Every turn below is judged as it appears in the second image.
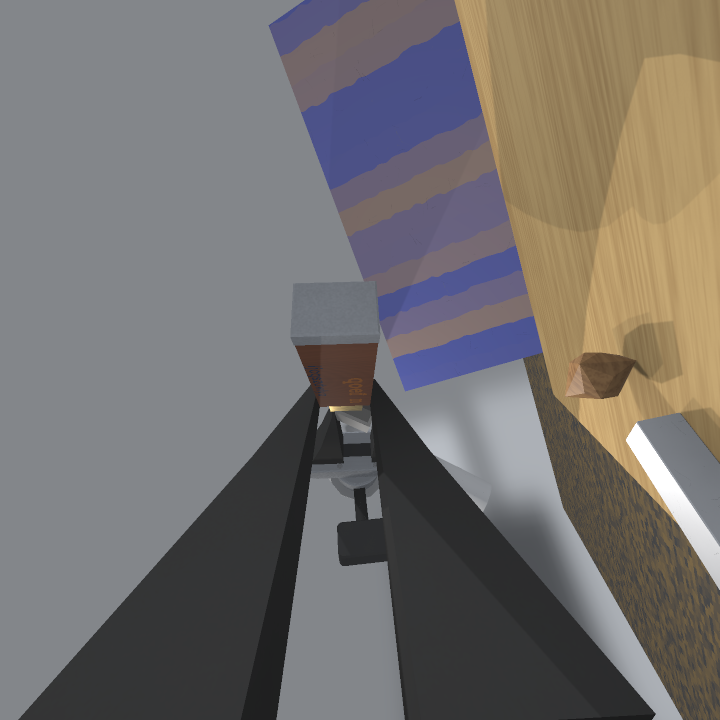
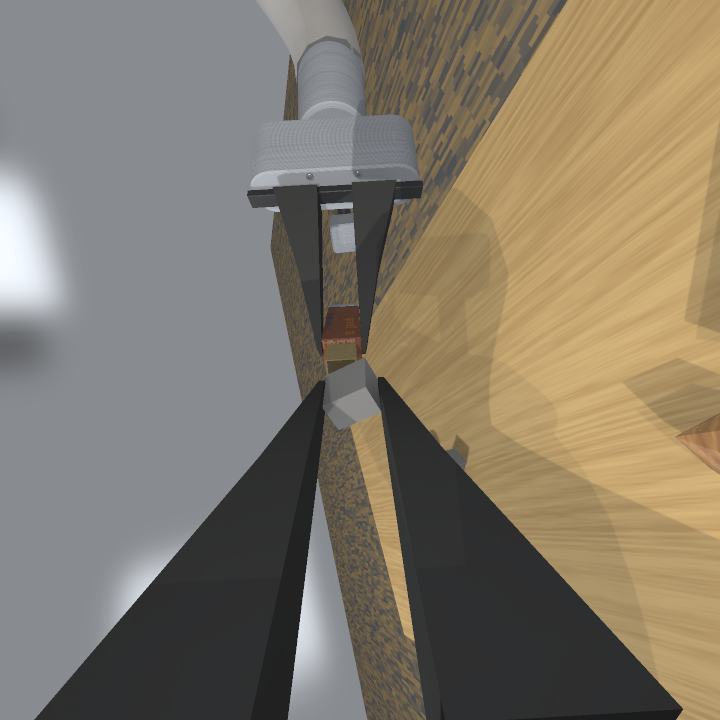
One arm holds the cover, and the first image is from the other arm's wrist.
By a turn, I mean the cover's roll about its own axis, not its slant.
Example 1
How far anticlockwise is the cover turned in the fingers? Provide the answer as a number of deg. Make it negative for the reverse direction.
25
